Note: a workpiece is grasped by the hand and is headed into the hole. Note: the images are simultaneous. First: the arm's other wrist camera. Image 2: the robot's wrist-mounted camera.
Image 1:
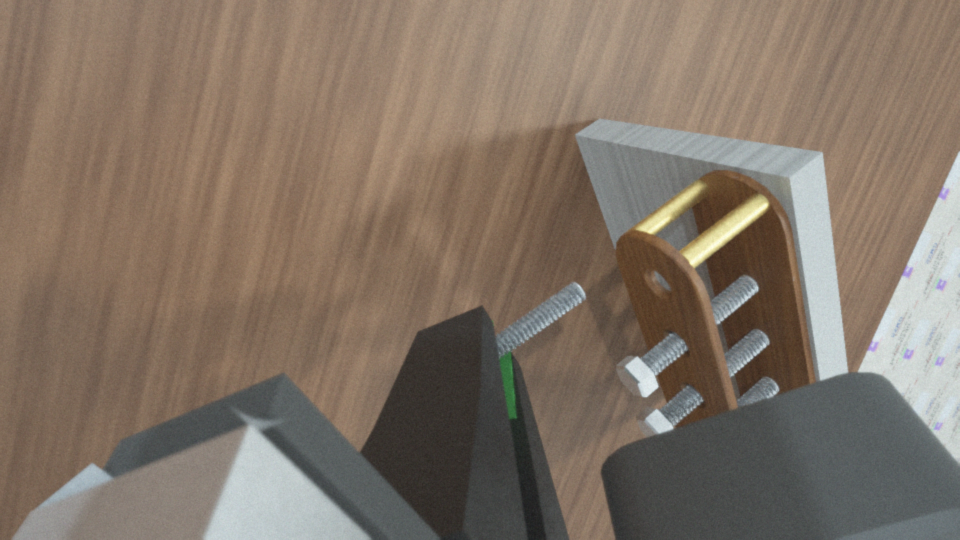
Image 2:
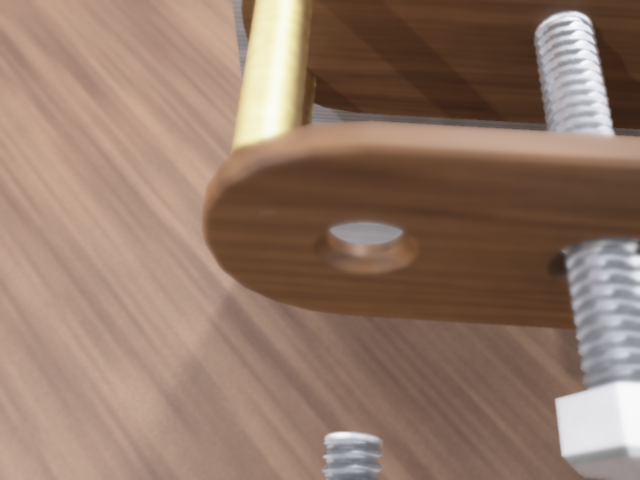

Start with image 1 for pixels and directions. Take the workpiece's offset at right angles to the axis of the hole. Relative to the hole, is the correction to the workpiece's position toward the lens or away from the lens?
Toward the lens

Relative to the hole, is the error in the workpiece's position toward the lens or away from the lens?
Away from the lens

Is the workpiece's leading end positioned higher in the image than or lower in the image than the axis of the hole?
higher

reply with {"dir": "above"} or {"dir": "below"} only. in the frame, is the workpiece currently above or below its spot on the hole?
{"dir": "above"}

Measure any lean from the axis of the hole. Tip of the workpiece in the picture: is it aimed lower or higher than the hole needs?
lower

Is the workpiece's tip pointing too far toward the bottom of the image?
Yes

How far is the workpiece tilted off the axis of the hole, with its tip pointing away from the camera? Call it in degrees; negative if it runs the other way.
-1

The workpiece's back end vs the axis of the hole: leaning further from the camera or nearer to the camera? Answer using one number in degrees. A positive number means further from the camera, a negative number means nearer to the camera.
1
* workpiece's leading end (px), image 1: (579, 290)
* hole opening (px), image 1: (657, 284)
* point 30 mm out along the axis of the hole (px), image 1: (563, 357)
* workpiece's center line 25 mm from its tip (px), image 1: (502, 344)
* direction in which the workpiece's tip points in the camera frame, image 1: [0.82, -0.53, 0.22]
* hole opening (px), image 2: (365, 249)
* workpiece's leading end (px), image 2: (354, 437)
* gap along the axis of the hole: 12.0 mm
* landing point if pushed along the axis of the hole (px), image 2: (357, 324)
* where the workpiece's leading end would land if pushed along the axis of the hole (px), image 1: (613, 265)
